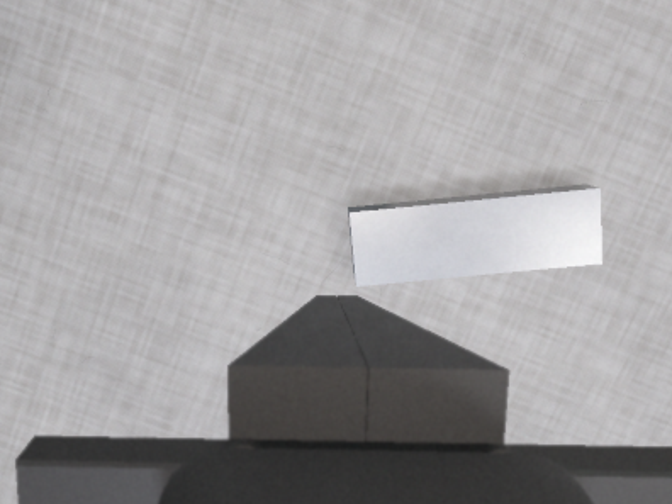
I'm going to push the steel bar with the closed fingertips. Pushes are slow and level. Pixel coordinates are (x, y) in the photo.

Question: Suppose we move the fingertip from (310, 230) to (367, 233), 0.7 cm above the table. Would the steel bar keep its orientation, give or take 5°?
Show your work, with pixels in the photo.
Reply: In the photo, it goes mostly right.
The center of mass is at (472, 234).
The push's line passes through the center of mass.
Pushing right, through the center of mass, slides it with almost no turn.
Answer: Yes
